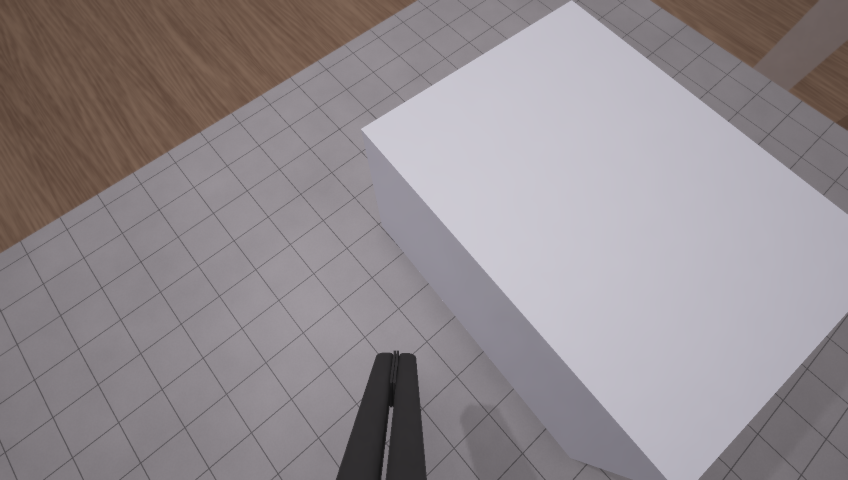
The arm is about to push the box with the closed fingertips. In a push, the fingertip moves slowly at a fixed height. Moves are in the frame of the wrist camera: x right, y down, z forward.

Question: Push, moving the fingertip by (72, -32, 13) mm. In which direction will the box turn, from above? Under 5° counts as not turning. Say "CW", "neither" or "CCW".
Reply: CCW

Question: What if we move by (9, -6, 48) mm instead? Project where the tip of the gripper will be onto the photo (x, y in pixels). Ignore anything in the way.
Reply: (420, 322)

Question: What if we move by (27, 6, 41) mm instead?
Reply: (458, 350)
